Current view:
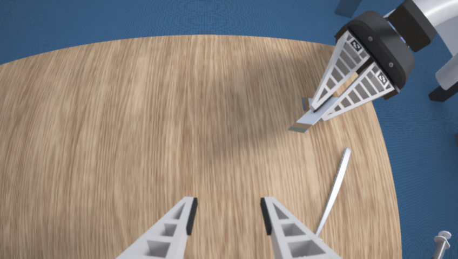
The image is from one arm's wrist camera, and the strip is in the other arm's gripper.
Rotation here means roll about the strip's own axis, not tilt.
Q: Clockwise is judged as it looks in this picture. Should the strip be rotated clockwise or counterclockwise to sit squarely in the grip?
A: Counterclockwise

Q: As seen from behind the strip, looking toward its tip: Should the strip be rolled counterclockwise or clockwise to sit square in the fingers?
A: Clockwise
